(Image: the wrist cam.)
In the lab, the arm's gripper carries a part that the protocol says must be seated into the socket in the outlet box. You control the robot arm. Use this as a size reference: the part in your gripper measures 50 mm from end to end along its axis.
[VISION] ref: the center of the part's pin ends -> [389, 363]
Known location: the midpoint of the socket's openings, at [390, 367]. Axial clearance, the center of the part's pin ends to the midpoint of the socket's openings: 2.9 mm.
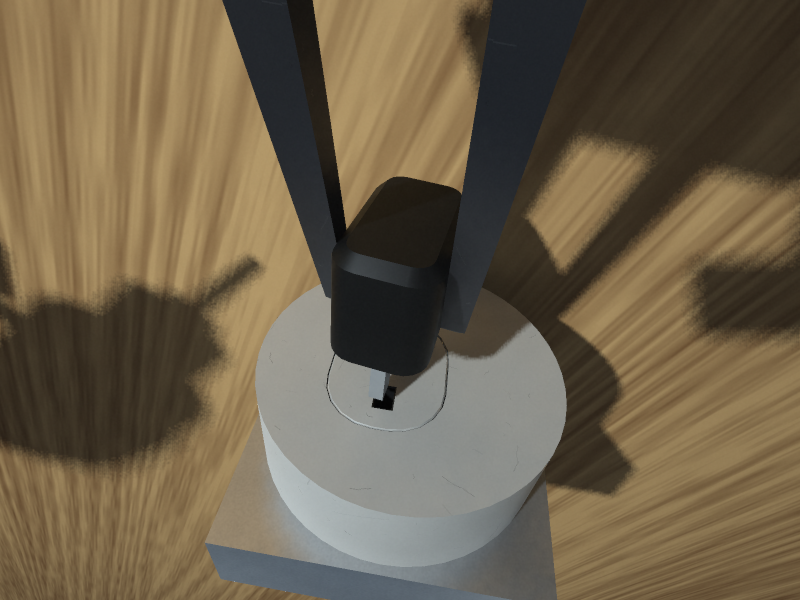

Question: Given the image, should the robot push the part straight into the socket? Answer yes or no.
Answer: No. Tilt the part's back end 2 deg closer to the camera, pivoting on its tip. Twist it 8 deg counterclockwise, as seen from its back end. Shift the part 0.9 mm farther from the camera. Then push it straight in.
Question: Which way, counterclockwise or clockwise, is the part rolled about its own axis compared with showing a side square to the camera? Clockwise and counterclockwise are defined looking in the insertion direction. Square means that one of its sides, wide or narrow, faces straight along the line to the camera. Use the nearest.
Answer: clockwise
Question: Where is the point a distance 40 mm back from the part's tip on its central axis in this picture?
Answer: [404, 251]
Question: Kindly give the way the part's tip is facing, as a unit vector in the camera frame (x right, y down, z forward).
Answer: [-0.10, 0.76, 0.64]
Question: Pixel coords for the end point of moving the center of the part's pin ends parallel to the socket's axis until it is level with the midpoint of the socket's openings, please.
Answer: [388, 369]
